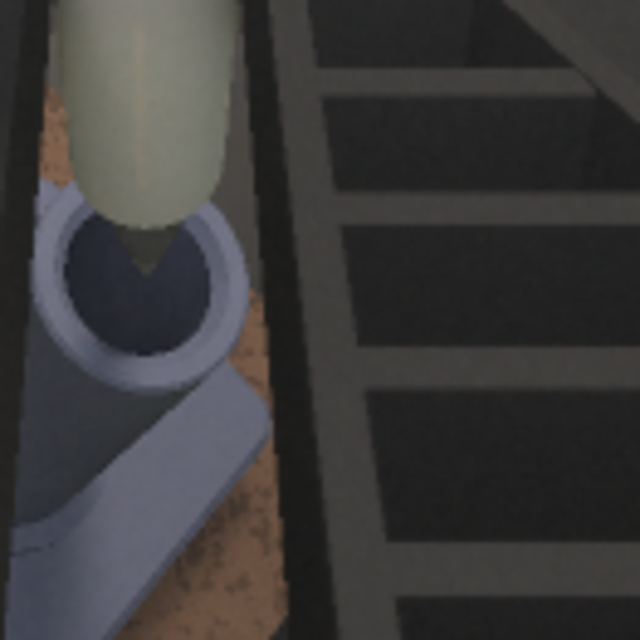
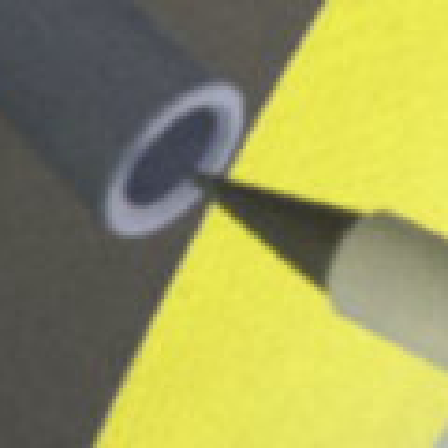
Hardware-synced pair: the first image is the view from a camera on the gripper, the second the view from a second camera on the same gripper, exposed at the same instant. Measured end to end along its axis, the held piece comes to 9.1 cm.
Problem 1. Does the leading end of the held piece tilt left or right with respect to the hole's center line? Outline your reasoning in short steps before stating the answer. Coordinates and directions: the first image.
Leading end at (146, 269)
30 mm back along its center line: (146, 91)
If it were straight, that would be at (307, 88)
The difference has a component of 153.7 px left
At about 16.04 px/mm, that's 153.7 / 16.04 = 9.6 mm
Its rear end leans asin(9.6 / 30) = 19° that way, so its leading end points right
Final answer: right
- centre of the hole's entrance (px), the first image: (143, 272)
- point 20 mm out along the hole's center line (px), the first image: (241, 162)
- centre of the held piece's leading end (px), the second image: (186, 173)
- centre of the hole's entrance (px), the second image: (177, 164)
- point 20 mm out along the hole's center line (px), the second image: (330, 305)
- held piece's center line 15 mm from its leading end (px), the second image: (309, 235)
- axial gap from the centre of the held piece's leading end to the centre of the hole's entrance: 1.5 mm
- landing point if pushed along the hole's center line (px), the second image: (175, 163)
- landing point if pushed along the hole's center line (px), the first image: (139, 276)

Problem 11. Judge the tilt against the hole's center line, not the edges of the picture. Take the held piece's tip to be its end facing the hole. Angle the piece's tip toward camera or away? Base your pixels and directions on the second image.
toward

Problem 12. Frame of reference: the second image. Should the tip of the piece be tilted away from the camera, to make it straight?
No
